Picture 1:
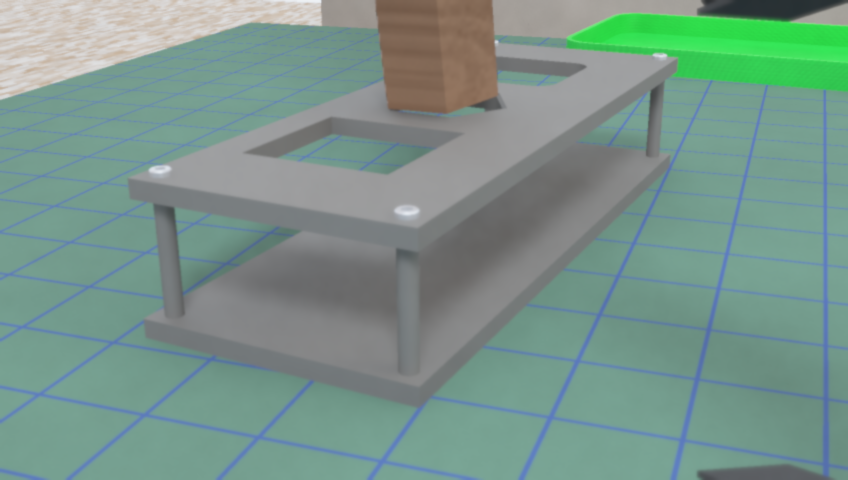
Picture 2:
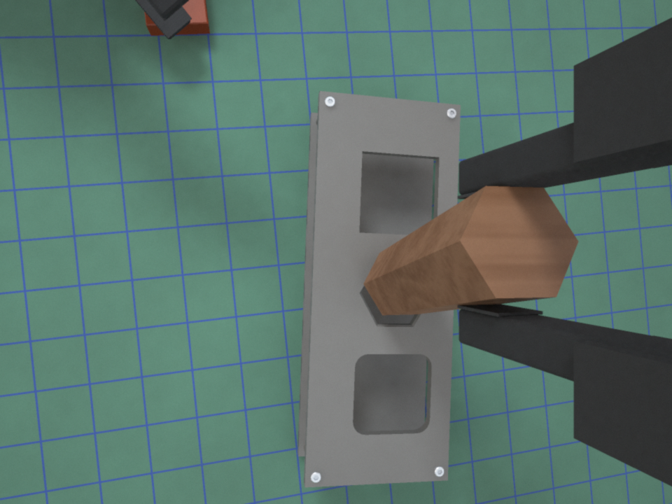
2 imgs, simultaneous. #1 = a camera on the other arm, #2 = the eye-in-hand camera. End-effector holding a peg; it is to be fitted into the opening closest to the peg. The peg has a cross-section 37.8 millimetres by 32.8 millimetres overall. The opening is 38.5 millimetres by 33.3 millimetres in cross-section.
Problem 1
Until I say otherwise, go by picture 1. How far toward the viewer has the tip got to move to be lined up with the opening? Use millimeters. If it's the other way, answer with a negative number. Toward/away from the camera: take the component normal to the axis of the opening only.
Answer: -5.6

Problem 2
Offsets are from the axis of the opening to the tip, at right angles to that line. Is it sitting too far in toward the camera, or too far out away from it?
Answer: Too far in toward the camera

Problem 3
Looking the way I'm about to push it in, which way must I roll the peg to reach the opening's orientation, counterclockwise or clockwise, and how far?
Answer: Clockwise, 2°.

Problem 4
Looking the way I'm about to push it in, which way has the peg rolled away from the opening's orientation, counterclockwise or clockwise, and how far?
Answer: Counterclockwise, 2°.

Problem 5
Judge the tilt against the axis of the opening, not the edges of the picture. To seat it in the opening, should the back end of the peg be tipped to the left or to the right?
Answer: right

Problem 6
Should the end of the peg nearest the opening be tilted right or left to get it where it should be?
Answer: left

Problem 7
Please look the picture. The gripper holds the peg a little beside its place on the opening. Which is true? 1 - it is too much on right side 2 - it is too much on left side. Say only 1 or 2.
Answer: 2

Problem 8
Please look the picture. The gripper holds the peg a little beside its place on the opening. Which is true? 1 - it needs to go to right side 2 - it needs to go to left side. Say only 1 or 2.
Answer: 1

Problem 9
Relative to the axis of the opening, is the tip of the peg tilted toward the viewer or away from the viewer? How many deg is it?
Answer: 9° away
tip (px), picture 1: (440, 90)
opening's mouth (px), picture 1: (446, 101)
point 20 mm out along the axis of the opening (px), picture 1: (446, 36)
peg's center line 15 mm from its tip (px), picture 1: (435, 43)
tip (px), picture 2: (398, 283)
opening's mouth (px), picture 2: (396, 293)
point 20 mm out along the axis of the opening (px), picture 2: (408, 297)
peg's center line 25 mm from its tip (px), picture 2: (414, 277)
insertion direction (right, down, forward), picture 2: [-0.17, 0.00, 0.99]
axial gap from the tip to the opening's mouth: 4.6 mm
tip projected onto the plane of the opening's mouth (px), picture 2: (395, 283)
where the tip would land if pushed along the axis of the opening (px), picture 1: (440, 105)
